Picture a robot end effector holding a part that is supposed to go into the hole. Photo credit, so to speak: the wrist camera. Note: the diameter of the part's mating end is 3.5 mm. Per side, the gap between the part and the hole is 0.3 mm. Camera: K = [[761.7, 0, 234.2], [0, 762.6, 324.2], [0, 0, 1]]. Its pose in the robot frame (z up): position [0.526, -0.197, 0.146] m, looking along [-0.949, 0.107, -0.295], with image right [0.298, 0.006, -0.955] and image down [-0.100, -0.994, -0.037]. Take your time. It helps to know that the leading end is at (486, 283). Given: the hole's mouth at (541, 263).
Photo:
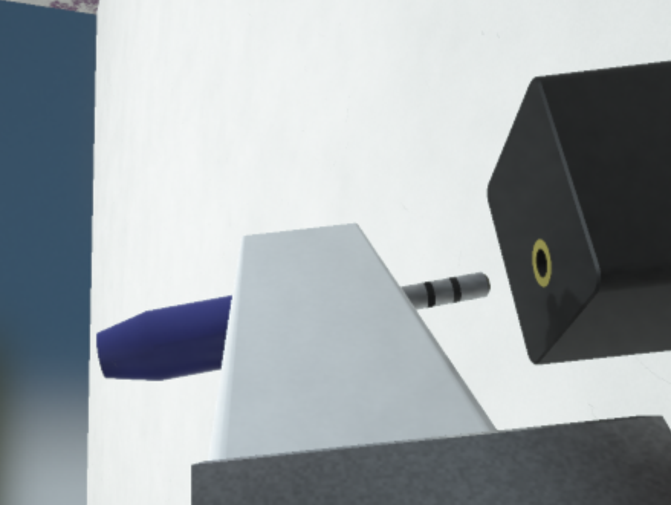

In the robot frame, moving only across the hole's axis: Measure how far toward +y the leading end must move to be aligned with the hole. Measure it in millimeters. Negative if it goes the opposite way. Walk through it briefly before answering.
Move toward the bottom of the picture ≈ -2.0 mm, along [-0.09, -0.98, -0.15]
Move away from the viewer ≈ 2.1 mm, along [-0.94, 0.14, -0.32]
y: -2.0 × -0.98 + 2.1 × 0.14 = 2.3 mm
Answer: 2.3
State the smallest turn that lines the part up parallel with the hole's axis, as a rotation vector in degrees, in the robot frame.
[-4, -2, -2]
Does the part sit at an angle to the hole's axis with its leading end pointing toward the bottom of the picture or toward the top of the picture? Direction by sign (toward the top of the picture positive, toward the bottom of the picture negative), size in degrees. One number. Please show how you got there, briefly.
Leading end at (486, 283)
50 mm back along its center line: (122, 351)
If it were straight, that would be at (121, 324)
The difference has a component of 26.6 px toward the bottom of the picture
At about 7.39 px/mm, that's 26.6 / 7.39 = 3.6 mm
Its tail end leans asin(3.6 / 50) = 4° that way, so its leading end points toward the top of the picture
Answer: 4
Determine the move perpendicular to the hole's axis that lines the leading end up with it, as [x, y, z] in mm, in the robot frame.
[-1.8, 2.2, -0.4]
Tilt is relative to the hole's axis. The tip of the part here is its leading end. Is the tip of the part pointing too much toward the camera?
No
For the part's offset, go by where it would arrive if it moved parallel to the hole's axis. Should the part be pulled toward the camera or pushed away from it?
pushed
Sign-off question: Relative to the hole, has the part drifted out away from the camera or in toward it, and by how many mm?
In toward the camera, 2.1 mm
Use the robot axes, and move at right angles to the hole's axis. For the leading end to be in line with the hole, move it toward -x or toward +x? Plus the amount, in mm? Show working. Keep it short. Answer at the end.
Move toward the bottom of the picture ≈ -2.0 mm, along [-0.09, -0.98, -0.15]
Move away from the viewer ≈ 2.1 mm, along [-0.94, 0.14, -0.32]
x: -2.0 × -0.09 + 2.1 × -0.94 = -1.8 mm
Answer: 1.8 mm -x
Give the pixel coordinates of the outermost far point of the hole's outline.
(536, 263)
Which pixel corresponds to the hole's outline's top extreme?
(540, 248)
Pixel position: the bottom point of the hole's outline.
(543, 277)
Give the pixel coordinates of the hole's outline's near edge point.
(547, 262)
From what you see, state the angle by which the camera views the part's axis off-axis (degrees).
70
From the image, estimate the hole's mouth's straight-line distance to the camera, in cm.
11.3 cm
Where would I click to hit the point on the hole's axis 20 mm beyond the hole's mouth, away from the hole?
(396, 279)
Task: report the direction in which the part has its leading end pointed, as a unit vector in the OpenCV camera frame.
[0.98, -0.18, 0.02]
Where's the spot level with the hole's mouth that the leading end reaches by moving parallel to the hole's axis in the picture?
(549, 276)
